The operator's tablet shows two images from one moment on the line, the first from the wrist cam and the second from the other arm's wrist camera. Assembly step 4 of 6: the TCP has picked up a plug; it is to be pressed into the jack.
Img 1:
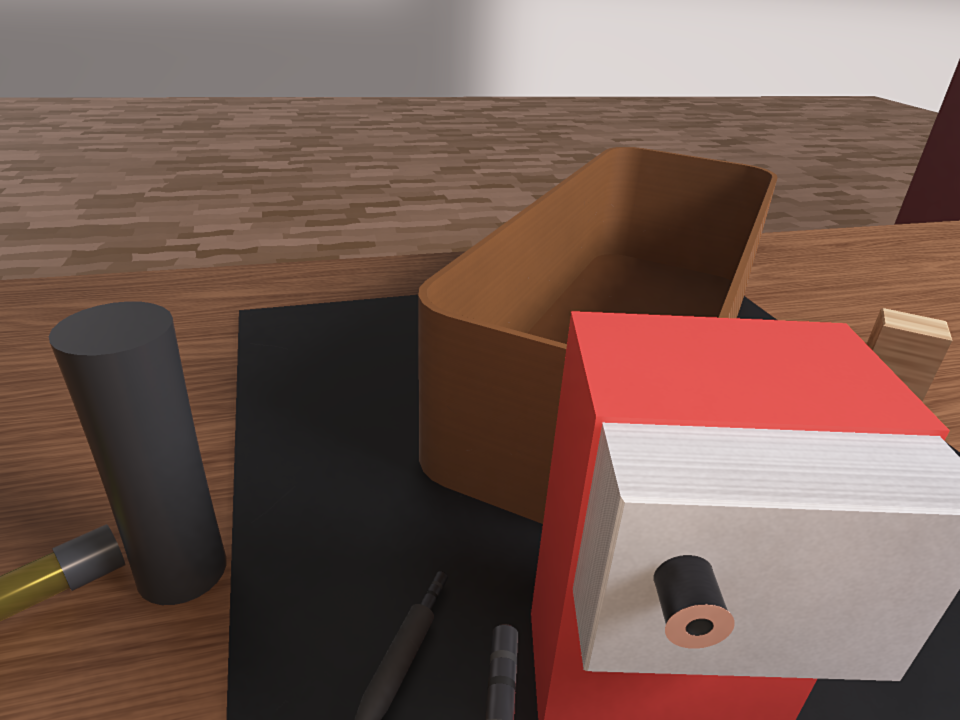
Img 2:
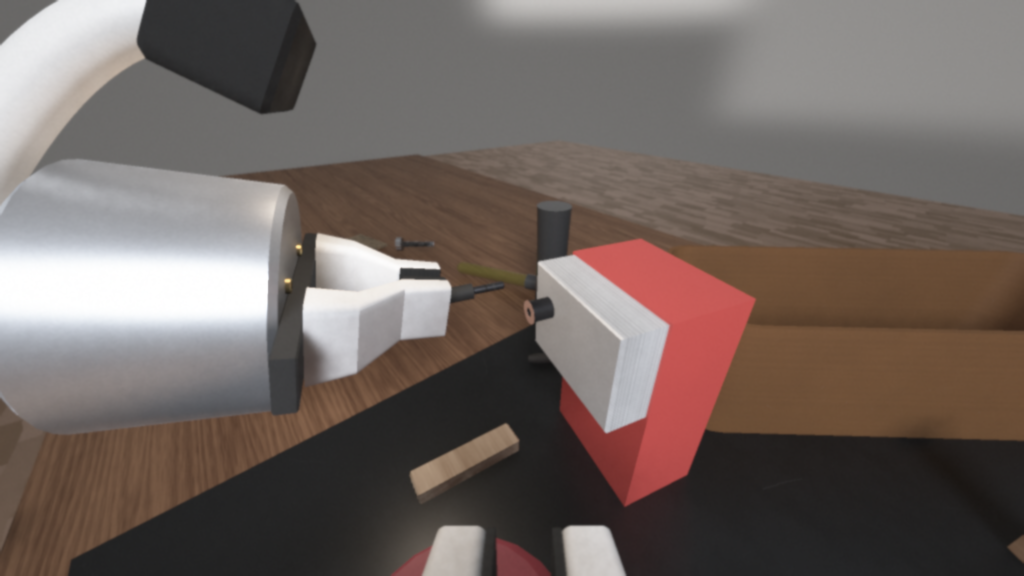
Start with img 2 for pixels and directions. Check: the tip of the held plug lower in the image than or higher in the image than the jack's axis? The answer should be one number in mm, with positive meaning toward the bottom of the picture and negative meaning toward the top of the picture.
-13
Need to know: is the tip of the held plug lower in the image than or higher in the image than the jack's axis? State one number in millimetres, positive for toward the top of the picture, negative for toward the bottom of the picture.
13
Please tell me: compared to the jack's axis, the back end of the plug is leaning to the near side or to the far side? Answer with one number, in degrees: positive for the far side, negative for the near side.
5.3
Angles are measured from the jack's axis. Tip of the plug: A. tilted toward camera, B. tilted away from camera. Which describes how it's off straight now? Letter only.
A
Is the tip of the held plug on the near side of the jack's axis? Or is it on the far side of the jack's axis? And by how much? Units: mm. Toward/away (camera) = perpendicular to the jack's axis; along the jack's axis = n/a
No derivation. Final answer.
far side, 23 mm
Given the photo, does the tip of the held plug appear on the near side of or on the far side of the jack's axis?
far side
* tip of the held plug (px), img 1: (505, 629)
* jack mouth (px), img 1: (699, 627)
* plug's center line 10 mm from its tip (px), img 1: (500, 701)
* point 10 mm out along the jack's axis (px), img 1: (721, 697)
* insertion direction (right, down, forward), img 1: [0.00, -0.53, 0.85]
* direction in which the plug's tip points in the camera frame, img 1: [0.09, -0.56, 0.83]
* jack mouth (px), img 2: (529, 312)
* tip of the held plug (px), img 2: (503, 284)
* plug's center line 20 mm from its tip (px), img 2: (459, 293)
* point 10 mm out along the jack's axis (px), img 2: (504, 318)
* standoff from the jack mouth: 0 mm
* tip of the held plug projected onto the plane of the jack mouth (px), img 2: (504, 284)
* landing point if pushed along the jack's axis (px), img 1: (505, 627)
